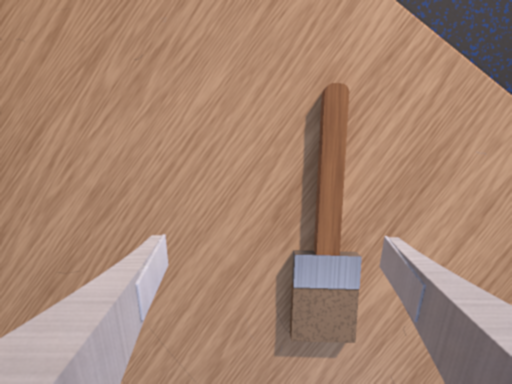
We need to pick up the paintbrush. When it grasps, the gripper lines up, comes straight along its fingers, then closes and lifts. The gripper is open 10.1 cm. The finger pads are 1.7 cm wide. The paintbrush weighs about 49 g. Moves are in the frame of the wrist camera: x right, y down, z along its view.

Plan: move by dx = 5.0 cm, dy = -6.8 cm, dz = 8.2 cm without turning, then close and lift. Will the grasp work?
No.

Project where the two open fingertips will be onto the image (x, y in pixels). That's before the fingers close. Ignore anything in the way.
(267, 135) and (406, 137)

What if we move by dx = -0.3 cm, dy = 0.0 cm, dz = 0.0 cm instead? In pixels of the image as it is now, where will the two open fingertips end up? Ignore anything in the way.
(160, 249) and (375, 251)

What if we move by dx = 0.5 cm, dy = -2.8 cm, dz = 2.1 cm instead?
(188, 189) and (376, 191)

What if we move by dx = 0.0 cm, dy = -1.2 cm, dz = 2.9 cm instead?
(181, 218) and (361, 220)

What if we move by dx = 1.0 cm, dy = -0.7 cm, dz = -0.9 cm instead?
(184, 237) and (412, 239)

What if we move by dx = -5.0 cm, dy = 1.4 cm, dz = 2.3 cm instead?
(85, 268) and (272, 269)

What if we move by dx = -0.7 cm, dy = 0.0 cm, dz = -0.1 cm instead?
(152, 250) and (368, 251)

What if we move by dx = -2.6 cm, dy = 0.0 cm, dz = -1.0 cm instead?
(102, 254) and (332, 255)

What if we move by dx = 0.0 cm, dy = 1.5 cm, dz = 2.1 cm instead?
(177, 271) and (366, 272)
